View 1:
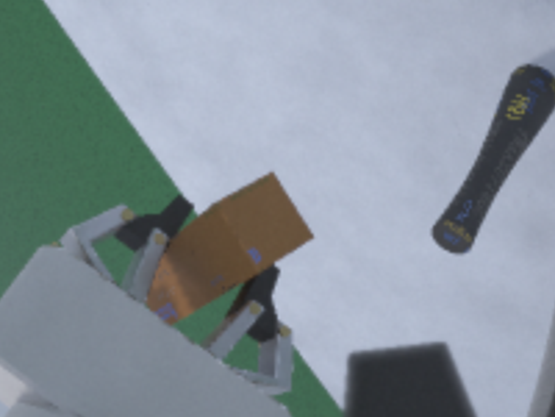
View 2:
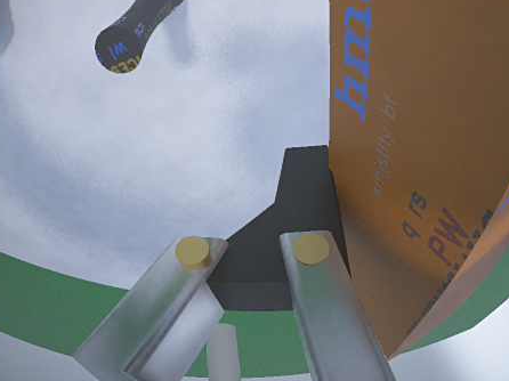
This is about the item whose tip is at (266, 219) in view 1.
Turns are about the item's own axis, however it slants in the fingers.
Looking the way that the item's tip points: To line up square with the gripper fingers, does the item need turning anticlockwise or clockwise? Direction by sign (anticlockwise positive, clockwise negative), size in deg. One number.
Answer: -25
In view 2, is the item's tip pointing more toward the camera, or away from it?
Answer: Away
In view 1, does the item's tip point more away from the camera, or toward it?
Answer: Toward
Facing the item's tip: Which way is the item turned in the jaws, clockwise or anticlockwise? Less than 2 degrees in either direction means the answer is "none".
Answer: Clockwise
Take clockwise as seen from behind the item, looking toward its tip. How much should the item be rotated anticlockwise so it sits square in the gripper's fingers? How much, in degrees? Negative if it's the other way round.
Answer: -25
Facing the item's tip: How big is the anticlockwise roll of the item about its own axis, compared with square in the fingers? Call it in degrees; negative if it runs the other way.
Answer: -25
